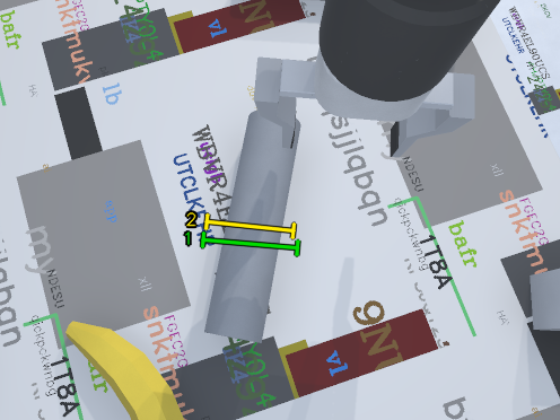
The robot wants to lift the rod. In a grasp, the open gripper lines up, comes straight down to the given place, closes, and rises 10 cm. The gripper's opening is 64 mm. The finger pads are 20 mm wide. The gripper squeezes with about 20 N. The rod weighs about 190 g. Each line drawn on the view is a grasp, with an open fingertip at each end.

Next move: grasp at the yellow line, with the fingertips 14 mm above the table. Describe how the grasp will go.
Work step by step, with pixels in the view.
Open fingertips: (206, 221) and (293, 230)
Way in: clear.
The fingers overlap it by 27 mm from their tips.
Width at the pads: 40 mm
Once gripped, the pads press on it head-on.
Weight: about 190 g
Center of mass: (254, 224), 1 mm horizontally from the middle of where it's gripped
The pads can hold that.
Answer: It's held firmly, and lifts cleanly.
